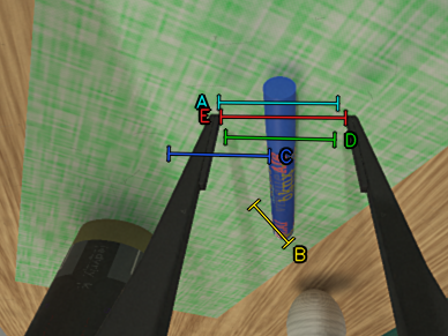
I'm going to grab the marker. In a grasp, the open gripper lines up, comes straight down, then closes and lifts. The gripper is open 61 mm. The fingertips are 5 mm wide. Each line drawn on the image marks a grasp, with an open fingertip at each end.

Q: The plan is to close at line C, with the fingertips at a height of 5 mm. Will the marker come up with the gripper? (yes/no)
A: no
